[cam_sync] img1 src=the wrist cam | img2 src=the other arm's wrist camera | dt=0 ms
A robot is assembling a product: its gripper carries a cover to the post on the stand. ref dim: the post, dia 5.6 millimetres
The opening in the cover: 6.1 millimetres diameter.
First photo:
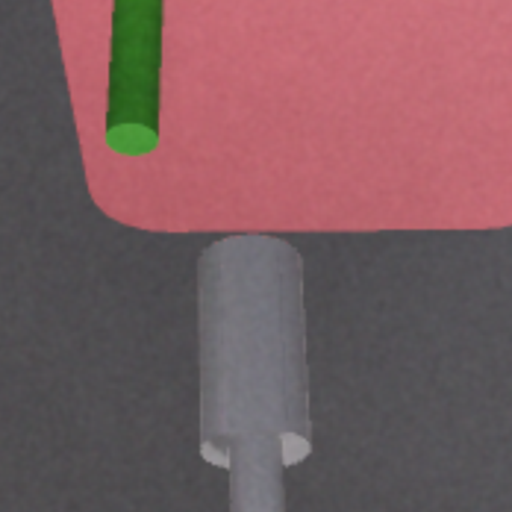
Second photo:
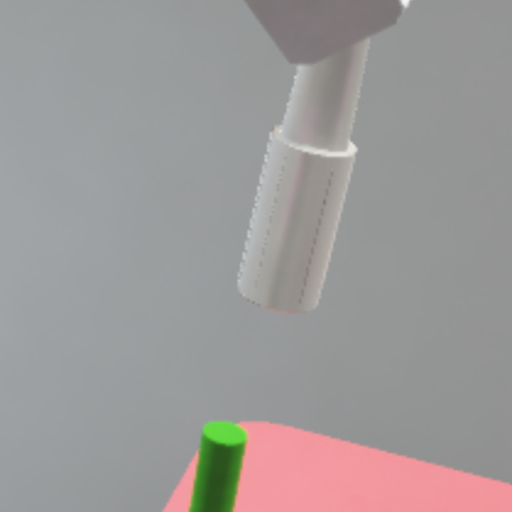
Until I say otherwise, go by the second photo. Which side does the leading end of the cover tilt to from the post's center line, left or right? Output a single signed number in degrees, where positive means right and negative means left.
-2.5

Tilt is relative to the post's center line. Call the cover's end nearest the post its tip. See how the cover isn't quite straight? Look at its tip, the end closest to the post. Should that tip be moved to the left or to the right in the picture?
Right

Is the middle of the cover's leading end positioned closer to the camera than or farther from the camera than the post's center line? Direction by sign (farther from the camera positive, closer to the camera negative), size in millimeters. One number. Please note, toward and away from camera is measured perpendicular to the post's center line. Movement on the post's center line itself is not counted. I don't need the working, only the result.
12

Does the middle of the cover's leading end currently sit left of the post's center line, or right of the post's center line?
Right

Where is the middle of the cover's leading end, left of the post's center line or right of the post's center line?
Right
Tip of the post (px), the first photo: [131, 139]
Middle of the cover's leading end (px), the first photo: [249, 259]
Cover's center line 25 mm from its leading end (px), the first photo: [257, 493]
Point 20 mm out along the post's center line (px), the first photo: [124, 304]
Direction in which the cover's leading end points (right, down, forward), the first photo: [-0.03, -0.89, 0.45]
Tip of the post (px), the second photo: [225, 432]
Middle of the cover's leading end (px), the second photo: [277, 295]
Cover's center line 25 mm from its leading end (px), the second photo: [322, 105]
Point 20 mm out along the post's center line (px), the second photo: [251, 285]
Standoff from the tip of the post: 14 mm
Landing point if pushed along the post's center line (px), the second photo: [258, 393]
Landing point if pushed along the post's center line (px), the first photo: [249, 146]

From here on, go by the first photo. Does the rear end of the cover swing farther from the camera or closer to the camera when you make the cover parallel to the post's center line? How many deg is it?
Closer, 2.2 degrees

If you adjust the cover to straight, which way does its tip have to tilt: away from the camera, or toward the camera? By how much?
Away from the camera, 2.2 degrees

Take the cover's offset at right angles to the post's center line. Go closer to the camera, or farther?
Closer.
